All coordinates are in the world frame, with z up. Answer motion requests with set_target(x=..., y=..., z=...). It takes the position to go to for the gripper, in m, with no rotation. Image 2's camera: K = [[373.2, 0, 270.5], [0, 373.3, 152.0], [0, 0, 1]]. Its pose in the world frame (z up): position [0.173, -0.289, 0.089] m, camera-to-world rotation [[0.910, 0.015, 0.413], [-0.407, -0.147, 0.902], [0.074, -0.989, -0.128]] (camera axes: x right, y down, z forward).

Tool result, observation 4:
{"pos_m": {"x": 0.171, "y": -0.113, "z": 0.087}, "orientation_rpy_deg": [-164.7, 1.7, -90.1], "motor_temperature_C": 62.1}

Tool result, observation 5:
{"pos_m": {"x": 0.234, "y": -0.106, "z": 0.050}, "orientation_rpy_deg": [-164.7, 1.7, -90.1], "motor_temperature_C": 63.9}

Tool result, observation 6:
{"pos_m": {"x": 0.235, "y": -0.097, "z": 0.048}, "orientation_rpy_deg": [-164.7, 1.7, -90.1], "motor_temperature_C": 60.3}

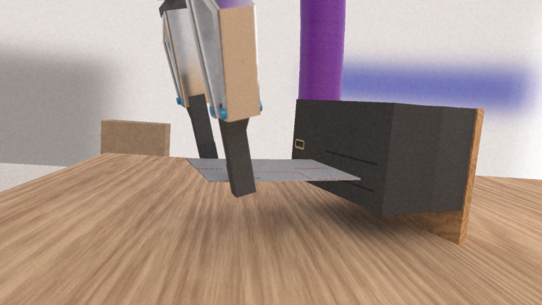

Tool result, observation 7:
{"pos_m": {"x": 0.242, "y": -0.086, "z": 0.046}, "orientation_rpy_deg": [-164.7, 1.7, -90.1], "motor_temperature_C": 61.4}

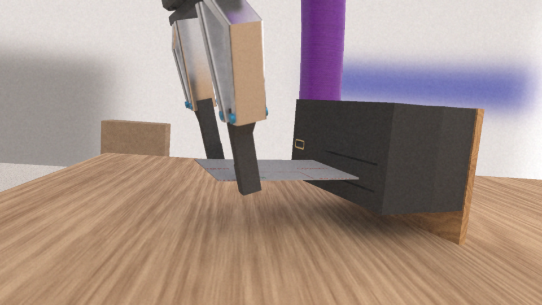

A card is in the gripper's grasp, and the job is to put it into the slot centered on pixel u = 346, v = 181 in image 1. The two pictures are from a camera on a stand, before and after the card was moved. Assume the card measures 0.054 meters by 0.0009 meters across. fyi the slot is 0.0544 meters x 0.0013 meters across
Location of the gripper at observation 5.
{"x": 0.234, "y": -0.106, "z": 0.050}
